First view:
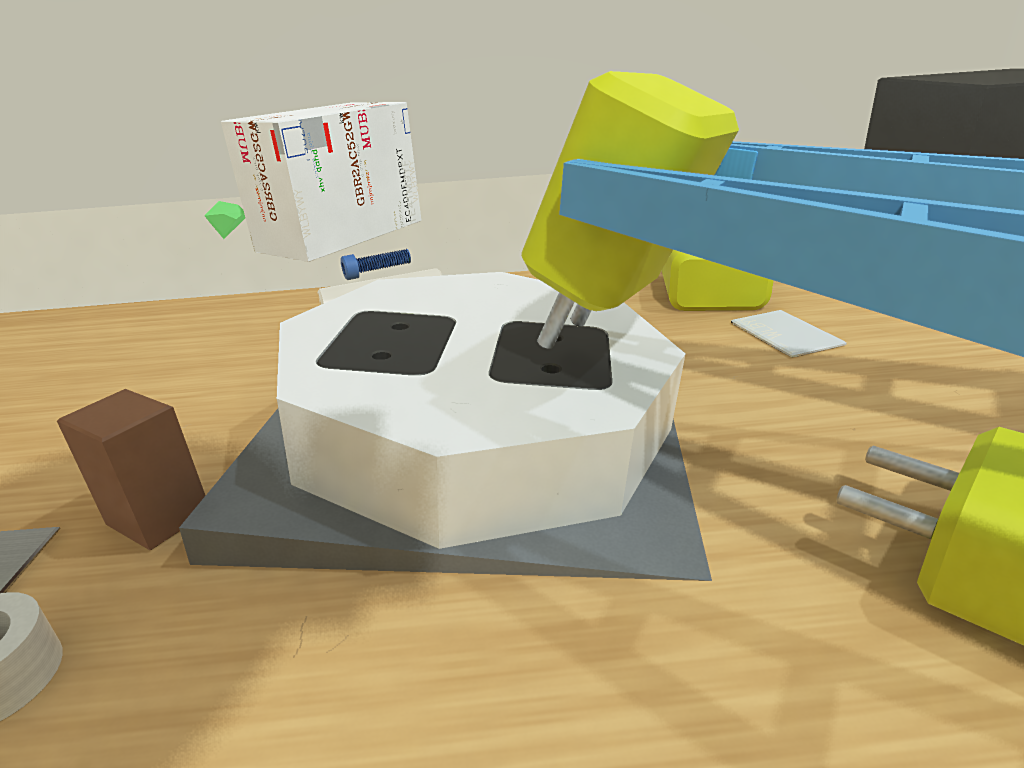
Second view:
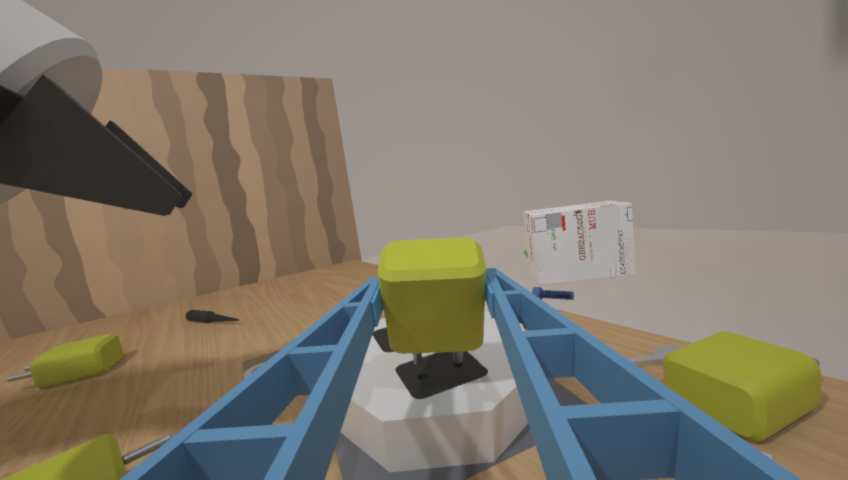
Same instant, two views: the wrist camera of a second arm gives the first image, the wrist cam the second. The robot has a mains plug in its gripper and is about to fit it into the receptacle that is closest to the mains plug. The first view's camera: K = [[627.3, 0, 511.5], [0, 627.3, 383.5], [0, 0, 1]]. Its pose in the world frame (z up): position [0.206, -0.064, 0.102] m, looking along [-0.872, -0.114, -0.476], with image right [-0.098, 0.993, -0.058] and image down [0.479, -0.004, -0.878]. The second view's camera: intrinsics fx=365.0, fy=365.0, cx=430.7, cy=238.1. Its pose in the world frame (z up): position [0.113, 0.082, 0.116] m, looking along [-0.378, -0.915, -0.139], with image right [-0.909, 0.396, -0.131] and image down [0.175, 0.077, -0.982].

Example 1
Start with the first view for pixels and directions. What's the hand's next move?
Swing the mains plug's back end 18 degrees left and 6 degrees farther from the camera, pivoting on its tip. Turn it 25 degrees counterclockwise, as seen from its back end. Move the mains plug 2.0 mm left and 1.5 mm farther from the camera. Then push it straight in.
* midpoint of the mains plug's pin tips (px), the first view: [561, 333]
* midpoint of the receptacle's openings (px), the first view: [552, 352]
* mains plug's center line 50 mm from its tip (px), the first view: [649, 149]
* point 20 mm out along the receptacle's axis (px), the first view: [557, 281]
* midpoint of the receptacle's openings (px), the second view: [440, 370]
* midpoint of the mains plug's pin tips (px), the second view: [438, 361]
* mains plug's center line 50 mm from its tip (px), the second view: [432, 277]
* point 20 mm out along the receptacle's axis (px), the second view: [436, 332]
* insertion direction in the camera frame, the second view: [0.09, 0.97, 0.23]
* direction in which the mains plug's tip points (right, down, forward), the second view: [0.05, 0.85, 0.53]
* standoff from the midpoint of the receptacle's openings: 6.4 mm
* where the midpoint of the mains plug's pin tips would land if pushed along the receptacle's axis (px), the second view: [439, 373]
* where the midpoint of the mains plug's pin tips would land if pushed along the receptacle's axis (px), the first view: [559, 355]
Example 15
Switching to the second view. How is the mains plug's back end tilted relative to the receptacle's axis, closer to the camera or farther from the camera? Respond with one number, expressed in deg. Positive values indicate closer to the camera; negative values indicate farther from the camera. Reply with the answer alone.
19
